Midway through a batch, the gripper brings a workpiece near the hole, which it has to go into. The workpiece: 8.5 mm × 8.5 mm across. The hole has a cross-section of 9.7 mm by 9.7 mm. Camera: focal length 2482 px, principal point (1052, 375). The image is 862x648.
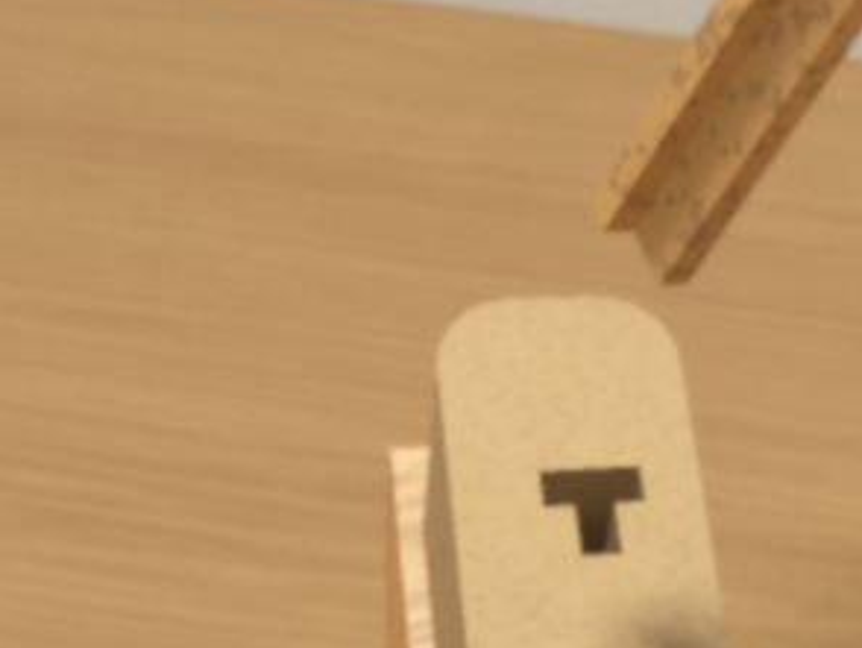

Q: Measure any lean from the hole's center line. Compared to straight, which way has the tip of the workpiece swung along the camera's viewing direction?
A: Toward the camera
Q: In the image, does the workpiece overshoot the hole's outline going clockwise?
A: No.
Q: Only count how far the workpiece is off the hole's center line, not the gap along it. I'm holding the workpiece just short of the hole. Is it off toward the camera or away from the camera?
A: It's off toward the camera.
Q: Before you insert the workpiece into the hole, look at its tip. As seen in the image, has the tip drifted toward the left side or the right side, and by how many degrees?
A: The left side, 15 degrees
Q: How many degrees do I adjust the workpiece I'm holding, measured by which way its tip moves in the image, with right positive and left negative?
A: 15°
